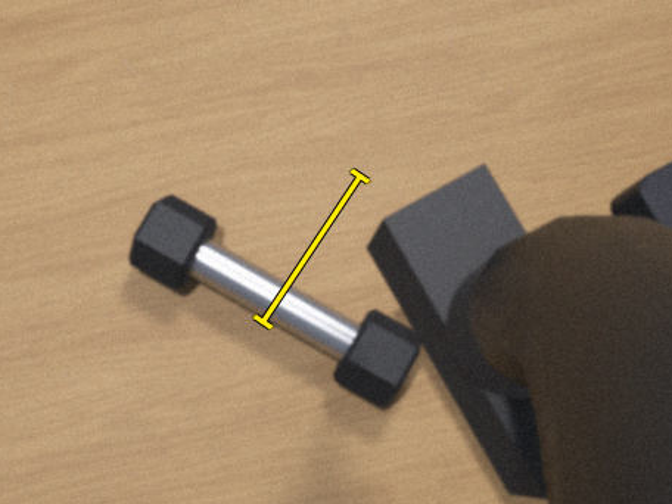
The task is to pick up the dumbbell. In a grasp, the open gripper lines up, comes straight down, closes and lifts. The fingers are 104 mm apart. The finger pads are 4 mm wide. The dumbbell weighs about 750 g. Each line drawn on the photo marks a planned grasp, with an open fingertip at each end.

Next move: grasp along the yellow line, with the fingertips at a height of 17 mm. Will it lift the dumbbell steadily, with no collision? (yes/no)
yes
